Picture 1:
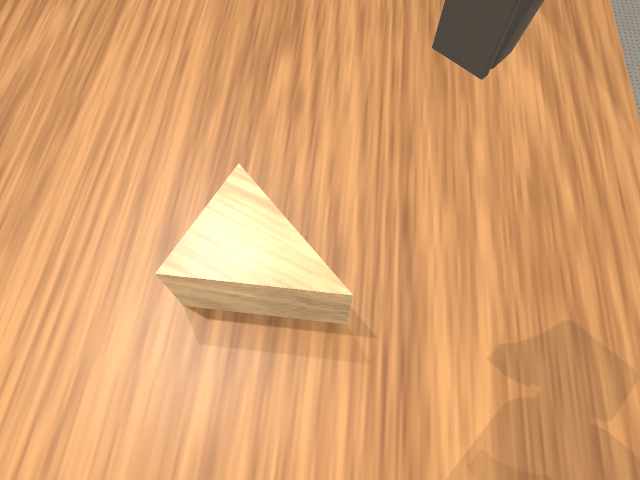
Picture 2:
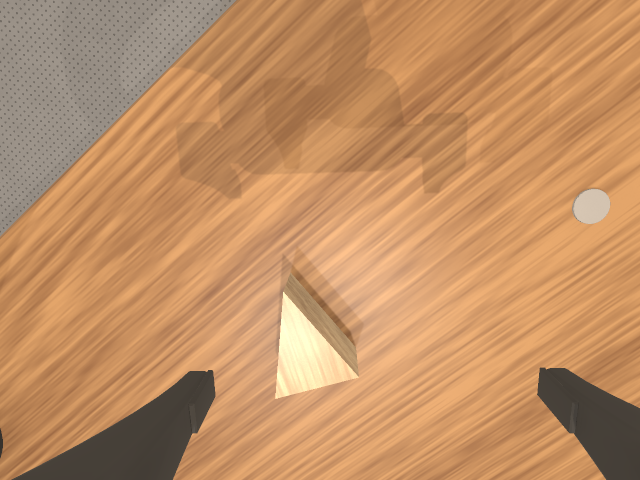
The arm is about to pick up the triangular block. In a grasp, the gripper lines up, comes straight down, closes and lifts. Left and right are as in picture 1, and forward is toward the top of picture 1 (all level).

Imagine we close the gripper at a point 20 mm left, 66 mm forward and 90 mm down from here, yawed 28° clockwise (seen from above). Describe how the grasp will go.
The fingers miss it, and close on air.
